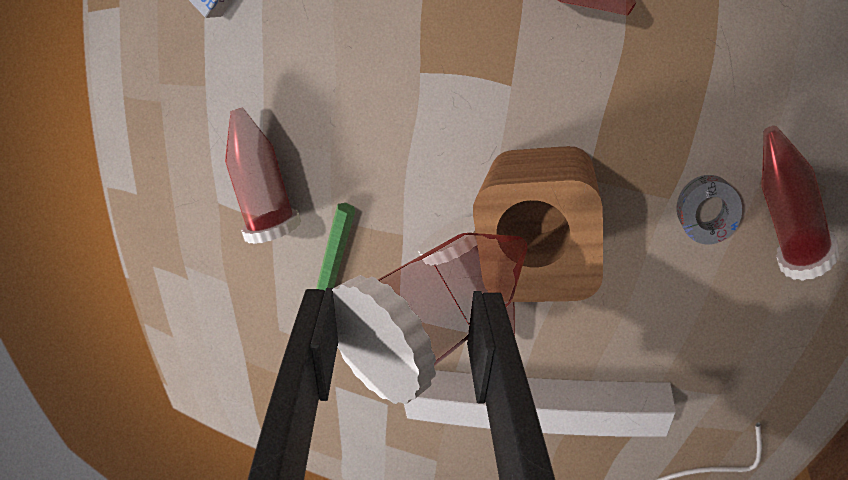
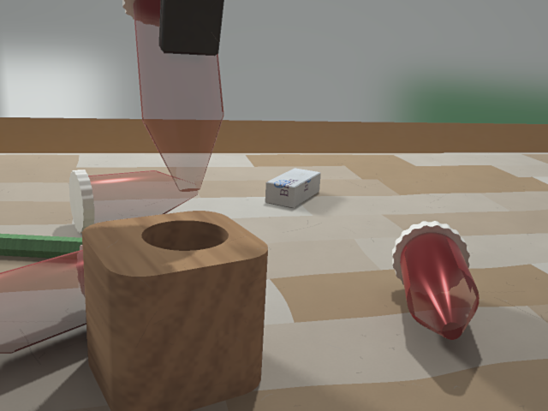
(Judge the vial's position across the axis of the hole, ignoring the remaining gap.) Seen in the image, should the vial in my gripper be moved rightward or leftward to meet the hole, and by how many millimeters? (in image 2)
Leftward, 1.3 mm

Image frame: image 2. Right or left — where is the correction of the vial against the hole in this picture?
Left

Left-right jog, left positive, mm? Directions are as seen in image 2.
1.3 mm

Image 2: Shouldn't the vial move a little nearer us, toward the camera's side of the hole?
Yes

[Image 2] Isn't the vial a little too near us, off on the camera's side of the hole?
No

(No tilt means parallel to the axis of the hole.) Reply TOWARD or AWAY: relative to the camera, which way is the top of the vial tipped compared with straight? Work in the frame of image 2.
AWAY

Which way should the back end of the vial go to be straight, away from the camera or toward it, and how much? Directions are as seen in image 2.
Toward the camera, 25.4 degrees.

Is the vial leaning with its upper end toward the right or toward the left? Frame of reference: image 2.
Its upper end is leaning toward the left.

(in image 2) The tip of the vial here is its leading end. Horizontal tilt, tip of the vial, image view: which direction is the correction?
Left

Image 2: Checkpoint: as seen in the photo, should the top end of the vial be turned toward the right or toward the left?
right
